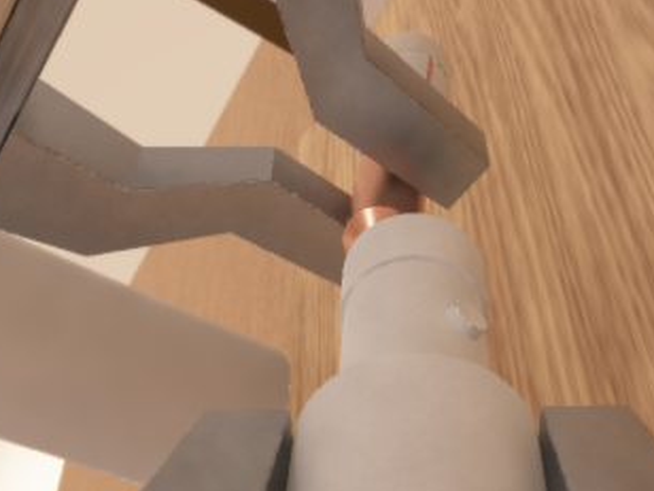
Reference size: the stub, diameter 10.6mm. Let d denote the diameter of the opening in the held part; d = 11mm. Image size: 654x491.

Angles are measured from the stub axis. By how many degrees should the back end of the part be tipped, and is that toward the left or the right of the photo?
3.6°, toward the left.

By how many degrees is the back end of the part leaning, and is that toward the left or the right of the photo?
3.6°, toward the right.

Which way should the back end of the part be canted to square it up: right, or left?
It should be canted left.

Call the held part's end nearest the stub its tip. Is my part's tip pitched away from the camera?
Yes.

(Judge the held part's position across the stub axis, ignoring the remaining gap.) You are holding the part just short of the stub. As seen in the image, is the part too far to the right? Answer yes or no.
Yes

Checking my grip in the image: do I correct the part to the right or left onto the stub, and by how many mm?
Left, 4.9 mm

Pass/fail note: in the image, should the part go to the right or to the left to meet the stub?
To the left

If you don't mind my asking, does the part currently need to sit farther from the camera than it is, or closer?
closer

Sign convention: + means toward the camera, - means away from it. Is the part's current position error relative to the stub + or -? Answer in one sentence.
The error is -.
